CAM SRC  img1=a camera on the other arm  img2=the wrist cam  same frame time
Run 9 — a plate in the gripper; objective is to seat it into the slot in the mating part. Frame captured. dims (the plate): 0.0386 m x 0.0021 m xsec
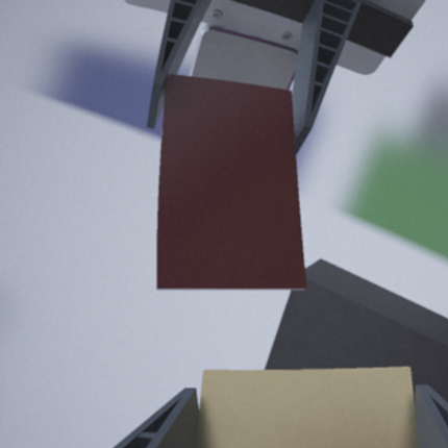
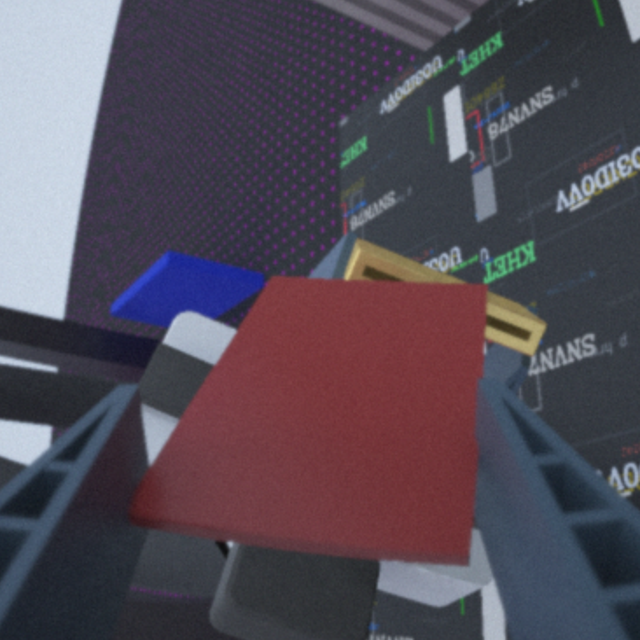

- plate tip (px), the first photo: (234,289)
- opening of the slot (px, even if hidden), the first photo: (306,375)
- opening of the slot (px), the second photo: (449,304)
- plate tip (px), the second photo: (378,285)
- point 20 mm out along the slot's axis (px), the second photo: (465,323)
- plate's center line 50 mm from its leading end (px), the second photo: (313,467)
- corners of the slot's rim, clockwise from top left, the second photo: (365,264), (532,331), (528,342), (361,275)
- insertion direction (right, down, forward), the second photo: [-0.04, -0.06, 1.00]
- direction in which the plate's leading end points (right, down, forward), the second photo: [0.17, -0.35, 0.92]
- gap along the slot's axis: 23.1 mm
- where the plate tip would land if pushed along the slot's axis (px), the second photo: (371,268)
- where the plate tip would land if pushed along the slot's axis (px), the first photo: (225,376)
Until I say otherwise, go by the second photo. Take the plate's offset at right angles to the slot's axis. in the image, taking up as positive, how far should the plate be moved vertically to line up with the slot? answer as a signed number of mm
-7.8 mm
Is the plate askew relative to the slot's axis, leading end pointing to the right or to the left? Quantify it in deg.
right, 12°
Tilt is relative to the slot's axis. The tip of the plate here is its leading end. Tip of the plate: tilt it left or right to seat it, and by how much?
Left by 12°
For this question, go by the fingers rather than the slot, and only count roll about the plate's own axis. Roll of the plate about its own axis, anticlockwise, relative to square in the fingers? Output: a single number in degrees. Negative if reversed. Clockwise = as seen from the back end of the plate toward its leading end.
2
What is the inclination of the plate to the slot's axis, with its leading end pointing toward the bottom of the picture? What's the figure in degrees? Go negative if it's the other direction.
-18
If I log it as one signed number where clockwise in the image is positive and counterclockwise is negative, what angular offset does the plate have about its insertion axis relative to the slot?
-24°
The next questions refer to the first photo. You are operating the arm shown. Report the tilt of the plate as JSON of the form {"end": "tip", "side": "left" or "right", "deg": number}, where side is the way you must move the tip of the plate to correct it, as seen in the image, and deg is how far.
{"end": "tip", "side": "left", "deg": 7}
